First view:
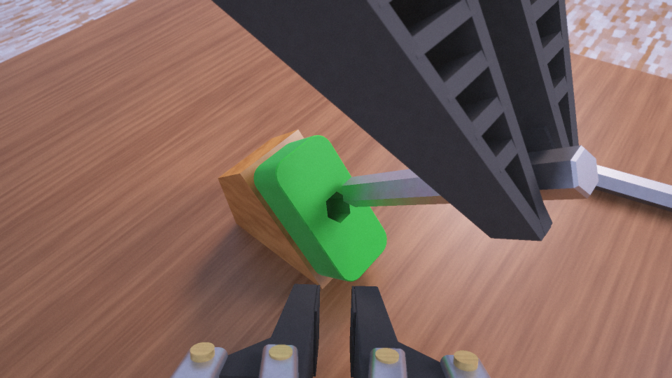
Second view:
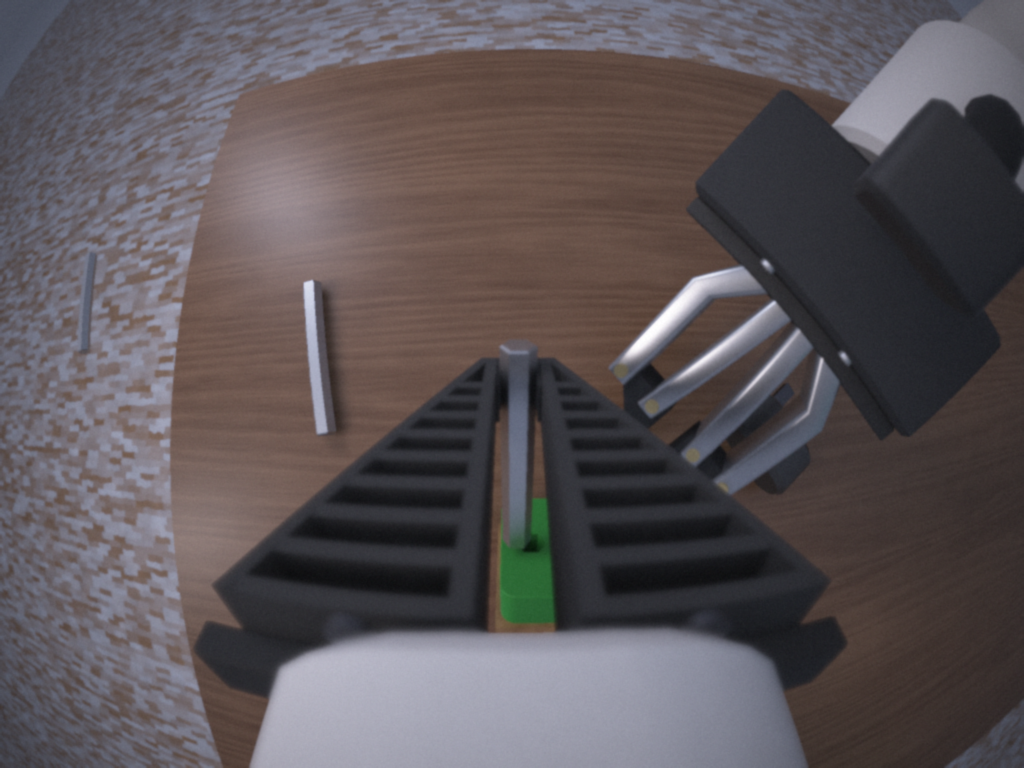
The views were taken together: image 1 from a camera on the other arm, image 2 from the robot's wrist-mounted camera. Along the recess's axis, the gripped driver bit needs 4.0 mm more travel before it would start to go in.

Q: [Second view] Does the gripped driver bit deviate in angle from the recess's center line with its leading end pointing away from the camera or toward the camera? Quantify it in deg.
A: Away, 1 deg
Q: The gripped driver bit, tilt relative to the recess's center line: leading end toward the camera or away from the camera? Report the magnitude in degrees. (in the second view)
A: Away, 1 deg
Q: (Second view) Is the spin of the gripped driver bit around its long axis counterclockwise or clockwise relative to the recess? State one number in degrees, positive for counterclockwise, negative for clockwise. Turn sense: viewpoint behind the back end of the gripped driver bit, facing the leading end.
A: 0
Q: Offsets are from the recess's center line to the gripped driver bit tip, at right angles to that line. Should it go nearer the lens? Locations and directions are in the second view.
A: No
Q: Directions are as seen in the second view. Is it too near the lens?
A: Yes
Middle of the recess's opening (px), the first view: [338, 207]
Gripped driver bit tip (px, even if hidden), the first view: [352, 192]
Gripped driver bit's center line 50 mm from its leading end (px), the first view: [481, 181]
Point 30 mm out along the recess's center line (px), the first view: [400, 206]
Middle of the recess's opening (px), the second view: [531, 543]
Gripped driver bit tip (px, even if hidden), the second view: [516, 540]
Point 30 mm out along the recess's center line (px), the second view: [533, 479]
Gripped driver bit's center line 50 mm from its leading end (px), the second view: [518, 420]
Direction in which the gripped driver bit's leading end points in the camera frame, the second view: [0.00, 0.87, 0.49]
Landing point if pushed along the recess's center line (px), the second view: [516, 547]
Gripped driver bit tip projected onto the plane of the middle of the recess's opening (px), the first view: [345, 192]
